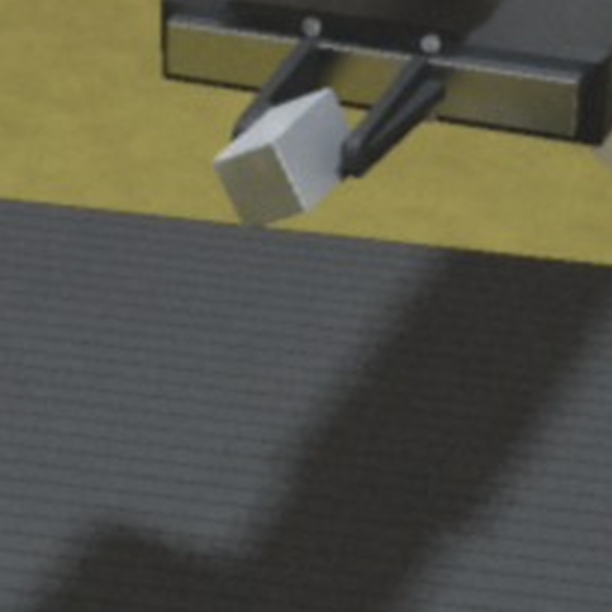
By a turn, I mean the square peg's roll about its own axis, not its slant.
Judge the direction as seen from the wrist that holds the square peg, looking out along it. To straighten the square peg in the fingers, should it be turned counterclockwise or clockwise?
Counterclockwise

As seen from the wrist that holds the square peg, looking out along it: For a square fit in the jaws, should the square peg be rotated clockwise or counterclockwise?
Counterclockwise

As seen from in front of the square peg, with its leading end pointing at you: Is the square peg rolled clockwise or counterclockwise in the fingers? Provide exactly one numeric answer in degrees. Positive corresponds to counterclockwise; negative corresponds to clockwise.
28.6
